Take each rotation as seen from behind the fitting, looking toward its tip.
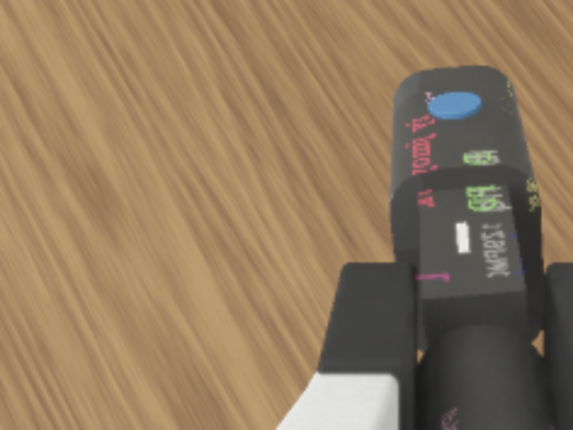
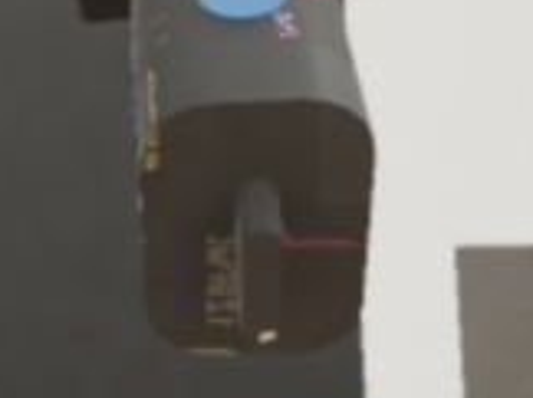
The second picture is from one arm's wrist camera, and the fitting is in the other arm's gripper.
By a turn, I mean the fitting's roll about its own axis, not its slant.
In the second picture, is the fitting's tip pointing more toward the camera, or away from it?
Toward
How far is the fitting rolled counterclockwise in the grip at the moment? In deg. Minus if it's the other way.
5
